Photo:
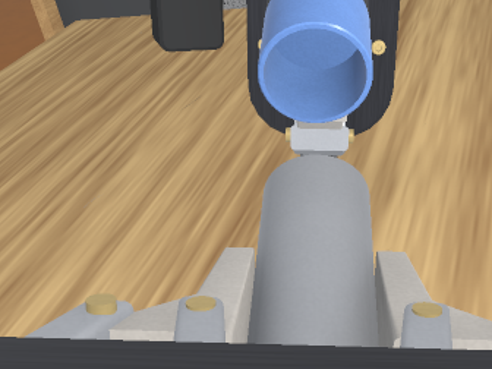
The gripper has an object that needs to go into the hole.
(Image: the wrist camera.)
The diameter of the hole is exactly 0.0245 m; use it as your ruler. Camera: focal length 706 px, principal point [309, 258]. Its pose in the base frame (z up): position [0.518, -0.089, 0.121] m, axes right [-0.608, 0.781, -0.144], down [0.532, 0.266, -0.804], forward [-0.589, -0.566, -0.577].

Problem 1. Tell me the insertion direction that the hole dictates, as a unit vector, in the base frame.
[-0.81, -0.56, 0.18]
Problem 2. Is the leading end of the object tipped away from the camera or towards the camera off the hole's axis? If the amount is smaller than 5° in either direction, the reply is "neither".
neither
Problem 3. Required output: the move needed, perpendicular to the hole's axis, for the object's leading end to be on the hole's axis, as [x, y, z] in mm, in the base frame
[1.4, 2.7, 14.7]
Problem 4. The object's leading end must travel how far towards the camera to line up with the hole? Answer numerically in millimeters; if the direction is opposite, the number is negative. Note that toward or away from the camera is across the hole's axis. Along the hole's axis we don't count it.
15.0
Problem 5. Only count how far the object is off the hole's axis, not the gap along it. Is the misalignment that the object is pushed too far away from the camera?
Yes
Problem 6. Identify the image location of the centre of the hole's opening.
[315, 76]
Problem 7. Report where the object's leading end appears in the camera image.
[316, 198]
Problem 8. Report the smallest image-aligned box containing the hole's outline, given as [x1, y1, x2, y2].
[263, 28, 366, 119]
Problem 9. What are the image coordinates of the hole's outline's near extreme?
[316, 28]
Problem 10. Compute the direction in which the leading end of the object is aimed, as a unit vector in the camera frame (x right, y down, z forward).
[0.02, -0.70, 0.72]
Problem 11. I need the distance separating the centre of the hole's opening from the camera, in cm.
17.2 cm
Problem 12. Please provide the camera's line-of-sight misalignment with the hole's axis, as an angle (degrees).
31.8°
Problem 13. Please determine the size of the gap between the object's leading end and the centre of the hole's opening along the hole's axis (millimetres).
26.3 mm
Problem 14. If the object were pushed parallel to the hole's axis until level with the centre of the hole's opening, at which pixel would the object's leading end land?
[318, 128]
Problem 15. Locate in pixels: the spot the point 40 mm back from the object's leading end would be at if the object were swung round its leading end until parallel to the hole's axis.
[312, 340]
